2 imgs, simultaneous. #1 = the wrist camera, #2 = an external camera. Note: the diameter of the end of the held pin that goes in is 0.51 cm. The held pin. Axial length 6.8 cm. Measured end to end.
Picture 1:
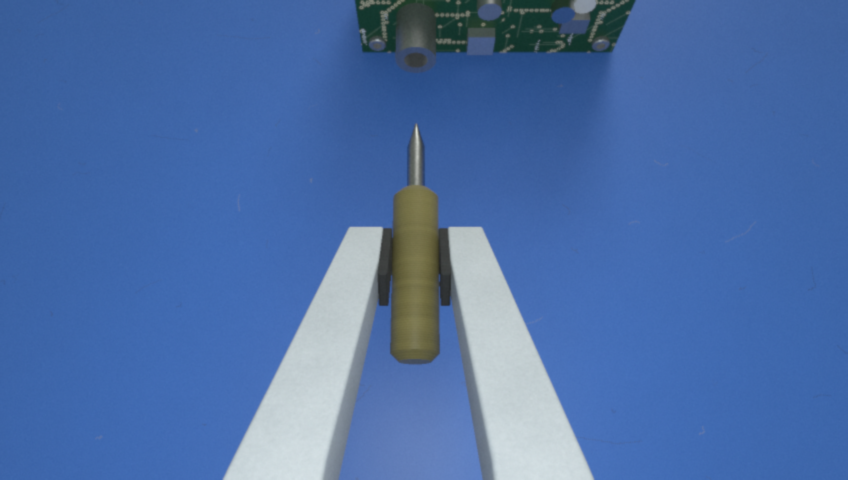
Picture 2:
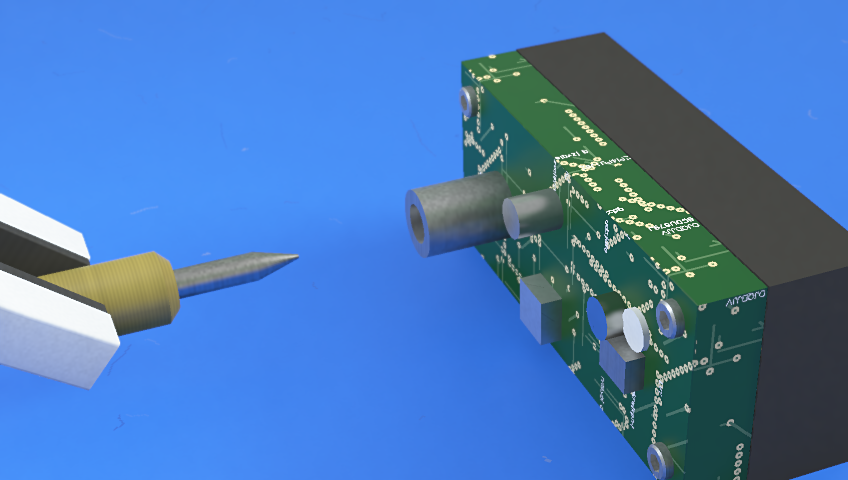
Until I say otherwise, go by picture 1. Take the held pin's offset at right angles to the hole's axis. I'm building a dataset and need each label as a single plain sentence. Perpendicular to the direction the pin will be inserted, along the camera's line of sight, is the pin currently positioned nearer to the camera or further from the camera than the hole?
It is positioned further from the camera.
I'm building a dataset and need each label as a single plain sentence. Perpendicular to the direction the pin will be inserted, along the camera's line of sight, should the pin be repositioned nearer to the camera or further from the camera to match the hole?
It should be repositioned nearer to the camera.
